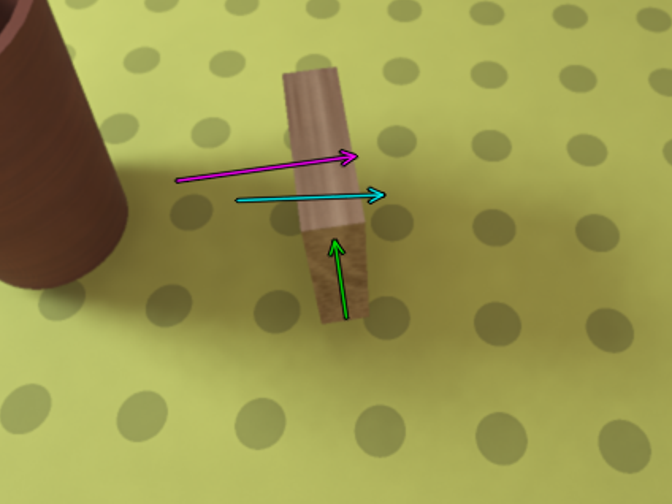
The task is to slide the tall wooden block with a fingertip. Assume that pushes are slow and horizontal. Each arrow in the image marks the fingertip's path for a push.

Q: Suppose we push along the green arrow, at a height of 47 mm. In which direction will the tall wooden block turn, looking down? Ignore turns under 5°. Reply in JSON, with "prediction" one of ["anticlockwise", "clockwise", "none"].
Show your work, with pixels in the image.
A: The push goes from (346, 317) to (334, 241).
In the image, it goes mostly up.
The center of mass is at (328, 204). Projected to the push's height, it's at (325, 178).
The push's line passes through the center of mass.
Pushing up, through the center of mass, slides it with almost no turn.
Answer: {"prediction": "none"}
